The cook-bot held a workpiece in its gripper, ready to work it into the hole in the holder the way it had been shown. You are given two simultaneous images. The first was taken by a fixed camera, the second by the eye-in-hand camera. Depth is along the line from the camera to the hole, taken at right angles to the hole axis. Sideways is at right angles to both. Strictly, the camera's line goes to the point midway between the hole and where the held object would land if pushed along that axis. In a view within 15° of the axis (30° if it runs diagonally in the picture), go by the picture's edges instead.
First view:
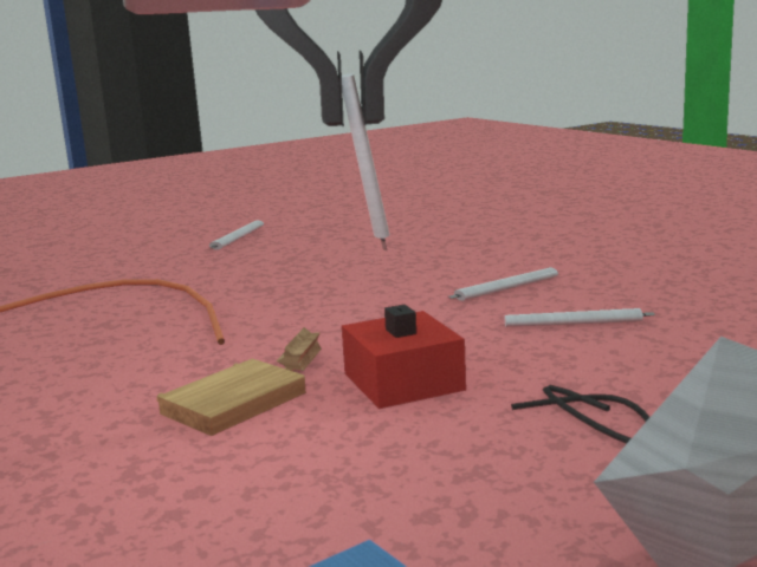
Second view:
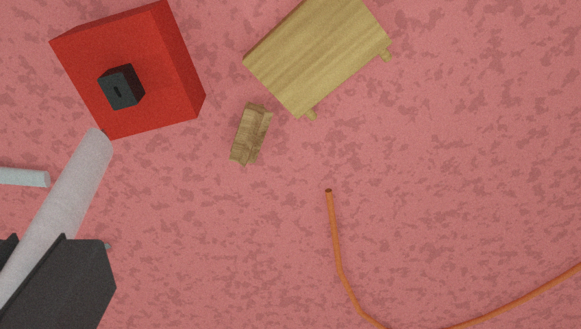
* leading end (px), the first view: [385, 249]
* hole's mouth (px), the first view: [399, 309]
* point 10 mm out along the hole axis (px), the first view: [398, 288]
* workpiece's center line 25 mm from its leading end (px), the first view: [373, 195]
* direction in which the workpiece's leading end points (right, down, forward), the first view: [0.21, 0.92, 0.34]
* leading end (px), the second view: [105, 133]
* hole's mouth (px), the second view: [117, 91]
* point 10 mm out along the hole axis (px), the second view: [107, 102]
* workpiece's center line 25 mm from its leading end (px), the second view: [84, 173]
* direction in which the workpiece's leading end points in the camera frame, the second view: [-0.18, -0.49, 0.86]
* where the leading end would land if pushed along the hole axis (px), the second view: [132, 100]
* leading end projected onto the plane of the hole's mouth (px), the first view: [388, 308]

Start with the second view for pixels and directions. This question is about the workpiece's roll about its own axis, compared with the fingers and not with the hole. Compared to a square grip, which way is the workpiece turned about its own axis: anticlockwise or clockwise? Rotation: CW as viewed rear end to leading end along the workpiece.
anticlockwise

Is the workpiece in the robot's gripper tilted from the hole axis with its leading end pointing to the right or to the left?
left

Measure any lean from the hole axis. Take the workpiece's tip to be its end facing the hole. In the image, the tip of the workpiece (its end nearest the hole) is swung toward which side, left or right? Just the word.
left

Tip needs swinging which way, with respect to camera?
Toward the camera.

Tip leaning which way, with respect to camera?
Away from the camera.

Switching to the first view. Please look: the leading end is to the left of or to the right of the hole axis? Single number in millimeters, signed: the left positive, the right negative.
5

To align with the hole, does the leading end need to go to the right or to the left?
right

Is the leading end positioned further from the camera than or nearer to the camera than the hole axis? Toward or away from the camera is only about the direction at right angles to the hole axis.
further

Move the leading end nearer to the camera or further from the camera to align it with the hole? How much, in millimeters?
nearer, 3 mm
